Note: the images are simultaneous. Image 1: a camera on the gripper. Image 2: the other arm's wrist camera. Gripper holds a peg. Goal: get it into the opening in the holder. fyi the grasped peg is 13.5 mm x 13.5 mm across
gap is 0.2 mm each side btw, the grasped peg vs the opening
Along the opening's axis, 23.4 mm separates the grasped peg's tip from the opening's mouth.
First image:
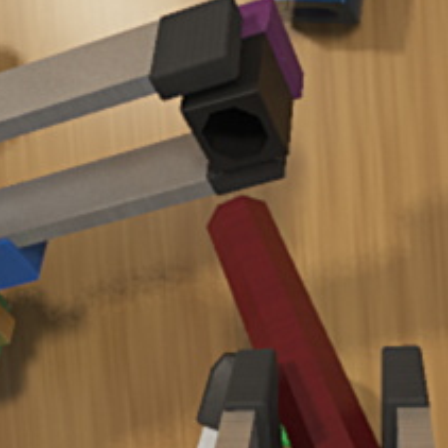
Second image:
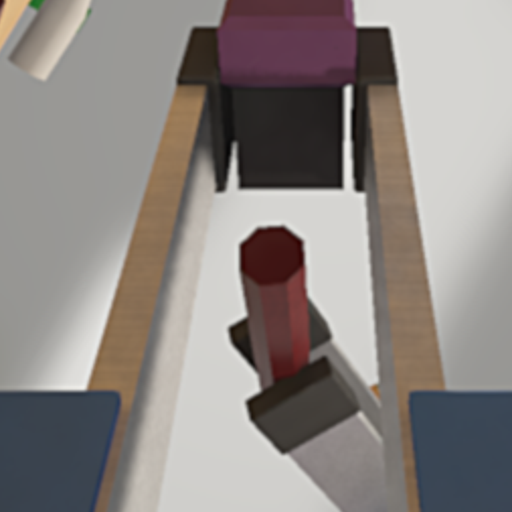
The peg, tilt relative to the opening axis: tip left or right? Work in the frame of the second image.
left
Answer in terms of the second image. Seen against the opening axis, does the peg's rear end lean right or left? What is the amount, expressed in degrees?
right, 2°
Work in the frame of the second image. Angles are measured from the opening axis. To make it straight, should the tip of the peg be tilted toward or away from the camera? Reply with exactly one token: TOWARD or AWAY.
AWAY
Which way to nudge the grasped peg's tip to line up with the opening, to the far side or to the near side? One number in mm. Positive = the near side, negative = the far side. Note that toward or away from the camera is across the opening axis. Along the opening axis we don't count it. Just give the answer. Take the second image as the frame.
+1.6
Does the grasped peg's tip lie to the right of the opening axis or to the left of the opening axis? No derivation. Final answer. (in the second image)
left
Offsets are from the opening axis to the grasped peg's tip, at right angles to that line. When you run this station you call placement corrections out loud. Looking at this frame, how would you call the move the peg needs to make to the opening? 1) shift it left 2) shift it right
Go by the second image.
2
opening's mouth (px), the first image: (235, 134)
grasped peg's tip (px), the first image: (239, 223)
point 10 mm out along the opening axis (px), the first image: (231, 165)
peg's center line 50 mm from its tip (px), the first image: (310, 390)
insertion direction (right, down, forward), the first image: [0.03, -0.84, 0.54]
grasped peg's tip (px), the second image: (271, 254)
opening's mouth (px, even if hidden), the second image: (292, 161)
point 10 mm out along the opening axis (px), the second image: (293, 204)
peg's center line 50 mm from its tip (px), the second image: (282, 350)
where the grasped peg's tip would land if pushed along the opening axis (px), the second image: (268, 157)
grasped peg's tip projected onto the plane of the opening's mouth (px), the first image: (249, 149)
